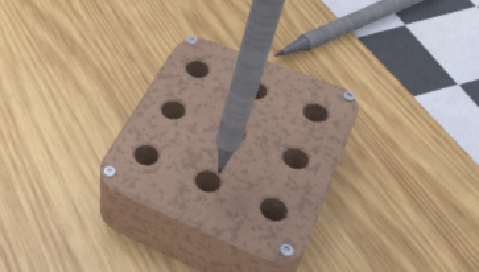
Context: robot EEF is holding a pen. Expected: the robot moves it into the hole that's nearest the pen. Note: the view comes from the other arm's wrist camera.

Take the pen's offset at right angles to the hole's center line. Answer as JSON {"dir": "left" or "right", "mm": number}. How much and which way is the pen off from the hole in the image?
{"dir": "right", "mm": 3}
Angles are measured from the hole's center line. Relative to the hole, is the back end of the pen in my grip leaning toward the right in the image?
Yes
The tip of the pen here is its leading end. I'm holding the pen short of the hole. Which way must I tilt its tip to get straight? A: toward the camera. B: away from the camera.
B
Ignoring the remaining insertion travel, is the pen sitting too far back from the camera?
No.
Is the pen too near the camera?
Yes
